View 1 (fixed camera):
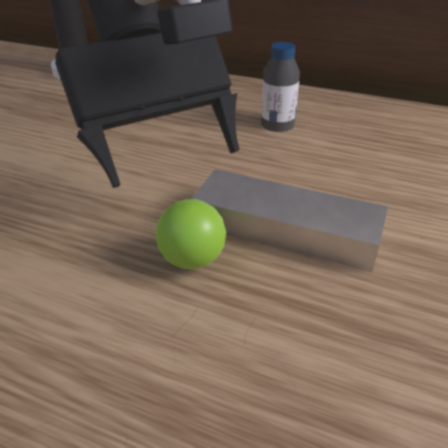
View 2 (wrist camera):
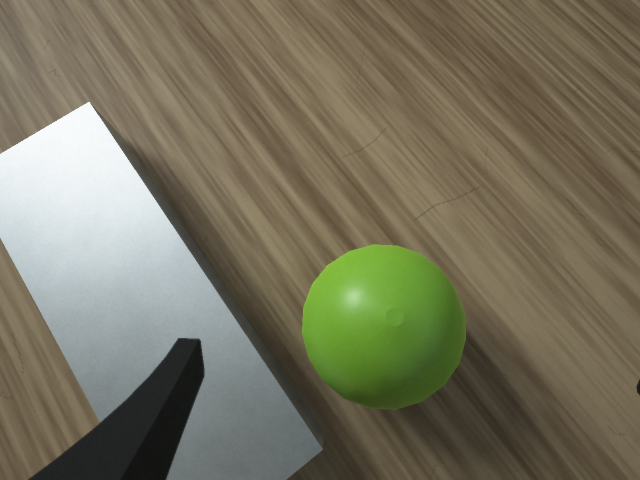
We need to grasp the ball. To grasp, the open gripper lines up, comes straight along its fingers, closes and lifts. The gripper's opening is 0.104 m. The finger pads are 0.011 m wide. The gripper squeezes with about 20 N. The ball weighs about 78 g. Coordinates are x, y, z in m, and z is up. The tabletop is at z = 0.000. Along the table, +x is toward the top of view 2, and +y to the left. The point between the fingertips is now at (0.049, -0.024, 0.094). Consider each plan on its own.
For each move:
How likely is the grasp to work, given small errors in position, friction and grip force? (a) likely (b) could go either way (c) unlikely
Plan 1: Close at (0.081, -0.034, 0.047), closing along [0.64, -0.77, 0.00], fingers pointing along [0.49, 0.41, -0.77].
b
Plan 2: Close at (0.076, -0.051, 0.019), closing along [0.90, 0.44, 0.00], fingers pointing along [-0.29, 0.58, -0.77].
c
